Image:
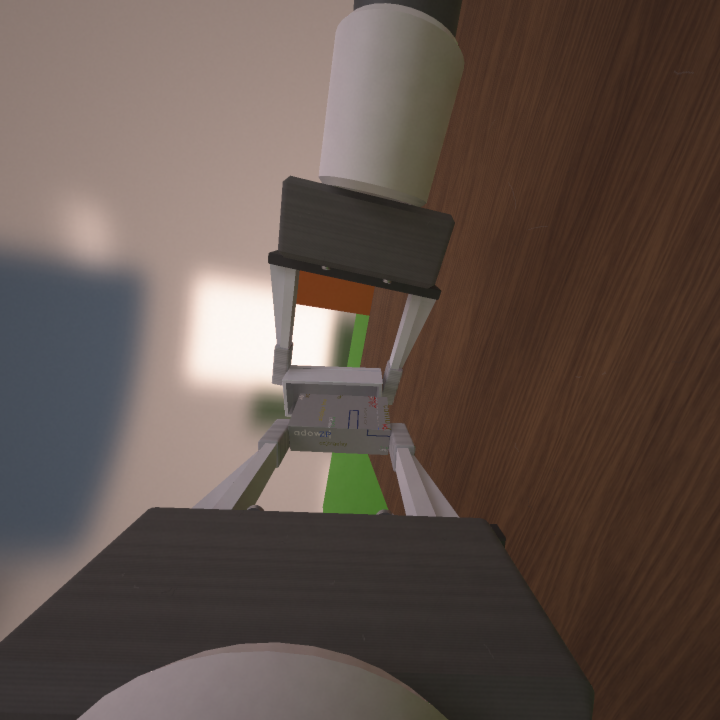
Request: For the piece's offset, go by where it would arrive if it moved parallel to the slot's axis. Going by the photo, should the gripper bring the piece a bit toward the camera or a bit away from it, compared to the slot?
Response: A bit away from the camera, 1.5 mm.
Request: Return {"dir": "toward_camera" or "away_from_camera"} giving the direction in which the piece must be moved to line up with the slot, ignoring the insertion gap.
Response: {"dir": "away_from_camera"}
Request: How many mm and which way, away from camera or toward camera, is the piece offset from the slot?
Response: 1.5 mm toward the camera.
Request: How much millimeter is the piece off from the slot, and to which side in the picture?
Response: 7.6 mm to the right
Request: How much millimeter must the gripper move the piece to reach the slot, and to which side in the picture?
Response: 7.6 mm to the left
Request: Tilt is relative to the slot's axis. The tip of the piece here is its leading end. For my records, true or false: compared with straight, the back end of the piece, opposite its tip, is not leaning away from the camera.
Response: False
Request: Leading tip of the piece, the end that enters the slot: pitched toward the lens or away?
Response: Toward the lens
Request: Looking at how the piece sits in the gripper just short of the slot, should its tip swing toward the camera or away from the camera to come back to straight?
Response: Its tip should swing 3° away from the camera.
